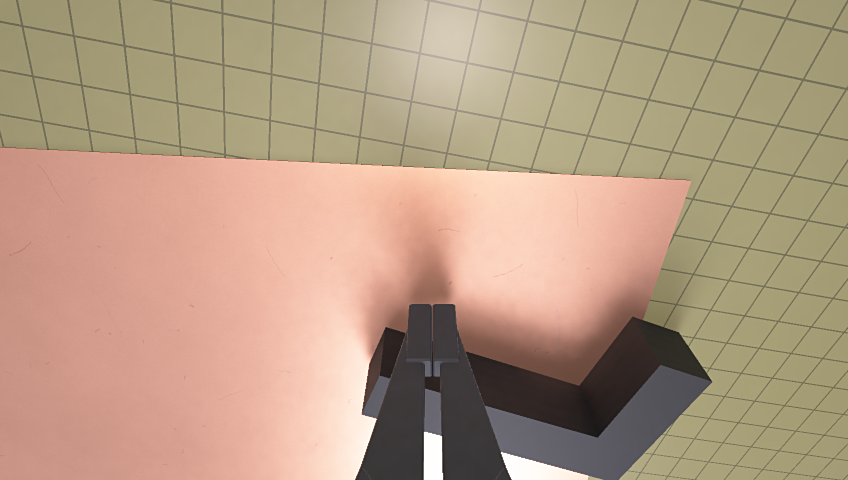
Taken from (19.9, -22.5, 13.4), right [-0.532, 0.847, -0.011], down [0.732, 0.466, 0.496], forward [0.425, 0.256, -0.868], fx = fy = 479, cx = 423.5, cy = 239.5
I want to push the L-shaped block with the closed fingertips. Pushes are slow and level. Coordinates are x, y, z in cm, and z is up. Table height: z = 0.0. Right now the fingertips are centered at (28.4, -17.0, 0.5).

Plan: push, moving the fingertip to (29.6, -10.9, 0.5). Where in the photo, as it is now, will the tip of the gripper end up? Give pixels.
(550, 401)

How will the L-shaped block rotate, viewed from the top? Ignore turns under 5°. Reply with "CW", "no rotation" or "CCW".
CCW
